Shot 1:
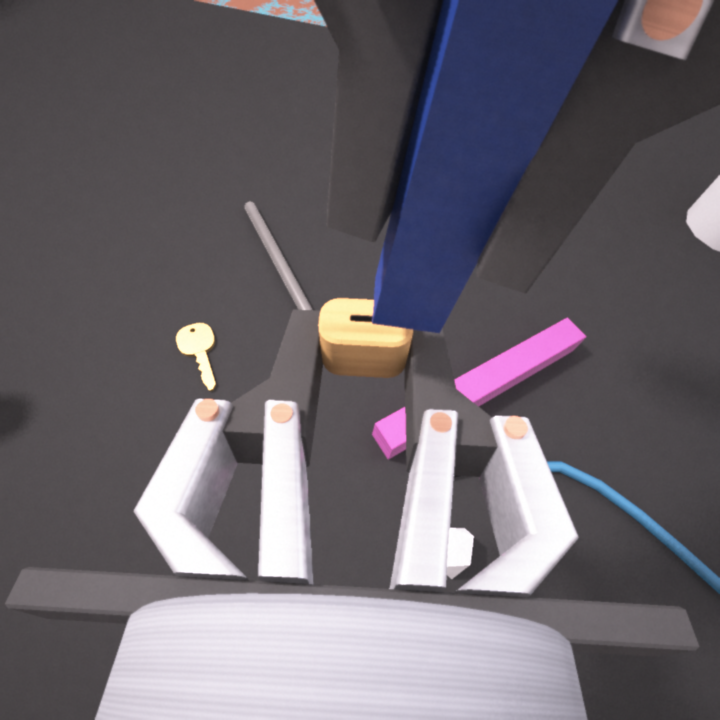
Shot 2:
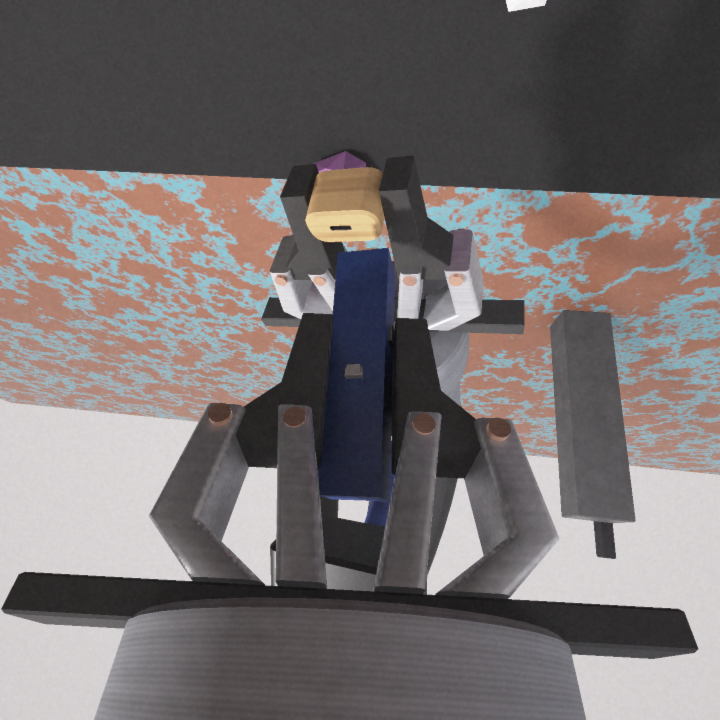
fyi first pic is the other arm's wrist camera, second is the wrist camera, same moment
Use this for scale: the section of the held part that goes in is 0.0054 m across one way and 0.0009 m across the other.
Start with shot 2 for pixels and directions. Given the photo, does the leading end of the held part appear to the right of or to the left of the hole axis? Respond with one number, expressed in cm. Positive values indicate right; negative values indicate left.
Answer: 0.89
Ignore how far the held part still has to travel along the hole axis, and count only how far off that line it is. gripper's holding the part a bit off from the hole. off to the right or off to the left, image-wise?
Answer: to the right
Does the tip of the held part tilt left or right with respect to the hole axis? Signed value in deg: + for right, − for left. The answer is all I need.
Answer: -6
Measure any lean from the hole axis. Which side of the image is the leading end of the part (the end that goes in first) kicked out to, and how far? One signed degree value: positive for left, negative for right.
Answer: 6°
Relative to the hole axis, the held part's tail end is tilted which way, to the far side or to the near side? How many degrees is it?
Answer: Near side, 2°
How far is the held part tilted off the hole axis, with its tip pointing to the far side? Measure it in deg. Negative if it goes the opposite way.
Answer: 2
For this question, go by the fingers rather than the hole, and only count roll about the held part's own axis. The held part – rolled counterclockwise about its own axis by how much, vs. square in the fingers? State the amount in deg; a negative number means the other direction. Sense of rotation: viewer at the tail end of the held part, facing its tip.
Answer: 14
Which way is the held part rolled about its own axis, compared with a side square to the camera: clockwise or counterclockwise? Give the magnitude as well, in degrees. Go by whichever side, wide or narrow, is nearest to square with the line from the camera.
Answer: Counterclockwise, 14°
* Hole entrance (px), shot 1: (363, 318)
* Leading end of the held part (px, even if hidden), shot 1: (401, 317)
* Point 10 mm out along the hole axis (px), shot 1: (364, 291)
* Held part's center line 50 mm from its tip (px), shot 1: (492, 72)
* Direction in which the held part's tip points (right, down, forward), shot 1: [-0.12, 0.48, 0.87]
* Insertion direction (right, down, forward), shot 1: [-0.02, 0.50, 0.87]
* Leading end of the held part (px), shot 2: (368, 248)
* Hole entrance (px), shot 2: (340, 228)
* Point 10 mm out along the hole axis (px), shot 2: (334, 257)
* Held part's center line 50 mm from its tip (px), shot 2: (358, 420)
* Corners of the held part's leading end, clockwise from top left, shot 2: (358, 248), (377, 247), (377, 249), (359, 250)
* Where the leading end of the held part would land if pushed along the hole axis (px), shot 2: (370, 233)
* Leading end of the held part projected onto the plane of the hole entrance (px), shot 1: (399, 331)
